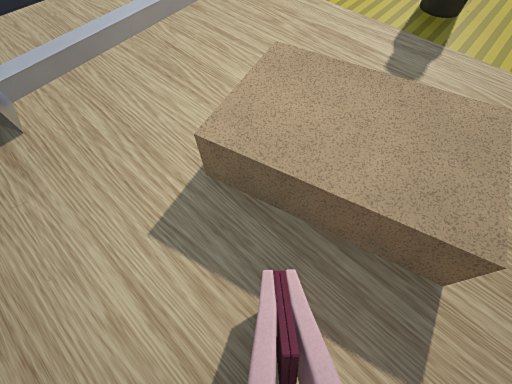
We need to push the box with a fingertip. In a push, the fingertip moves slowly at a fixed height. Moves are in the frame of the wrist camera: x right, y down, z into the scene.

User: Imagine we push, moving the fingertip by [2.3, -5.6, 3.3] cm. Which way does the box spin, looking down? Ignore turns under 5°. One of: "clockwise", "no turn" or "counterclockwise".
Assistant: clockwise

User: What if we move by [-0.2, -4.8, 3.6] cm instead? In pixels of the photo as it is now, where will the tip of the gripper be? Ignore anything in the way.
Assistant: [269, 180]
